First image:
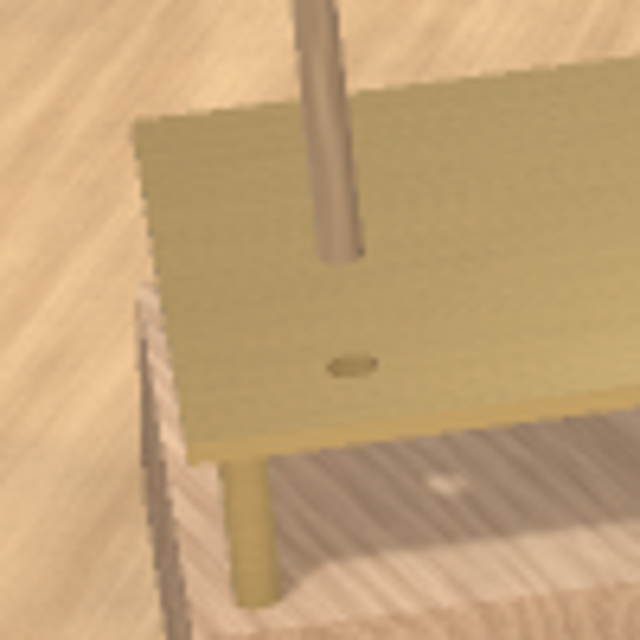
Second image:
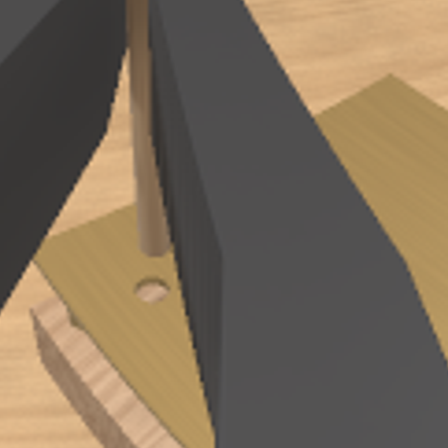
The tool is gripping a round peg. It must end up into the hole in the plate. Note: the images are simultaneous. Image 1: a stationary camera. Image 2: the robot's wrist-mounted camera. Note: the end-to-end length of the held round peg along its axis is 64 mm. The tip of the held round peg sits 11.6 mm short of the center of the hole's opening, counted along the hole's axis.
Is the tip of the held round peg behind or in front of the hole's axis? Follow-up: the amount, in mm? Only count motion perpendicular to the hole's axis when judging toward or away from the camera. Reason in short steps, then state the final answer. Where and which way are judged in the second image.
The second image: tip at (154, 246), hole at (152, 289)
The first image: tip at (341, 254), hole at (352, 366)
Let g be the gap along the axis, d the offset away from the second image's camera, and s the offset to the right in the second image
s ≈ 0.7 mm
In the second image it looks 6.8 mm out along the axis: 0.56 g + 0.83 d = 6.8
In the first image it looks 10.8 mm out along the axis: 0.9 g + 0.2 d + 0.38 s = 10.8
Solving: g = 11.6 mm, d = 0.3 mm
So: Behind, 0.3 mm
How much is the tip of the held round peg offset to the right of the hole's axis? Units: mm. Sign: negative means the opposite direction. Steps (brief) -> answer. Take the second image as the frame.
Tip at (154, 246), hole at (152, 289)
Gap along the axis ≈ 11.6 mm
Pushed straight in, it lands at (157, 287)
Its miss has a component of 4.8 px to the right
Scale that way ≈ 6.64 px/mm
Offset = 4.8 / 6.64 = 0.7 mm
So: 0.7
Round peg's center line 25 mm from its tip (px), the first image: (315, 18)
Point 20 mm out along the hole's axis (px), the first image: (332, 179)
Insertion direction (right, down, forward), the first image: [0.11, 0.95, 0.28]
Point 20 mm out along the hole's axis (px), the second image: (147, 213)
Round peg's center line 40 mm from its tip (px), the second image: (146, 46)
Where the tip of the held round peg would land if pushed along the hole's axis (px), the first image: (352, 362)
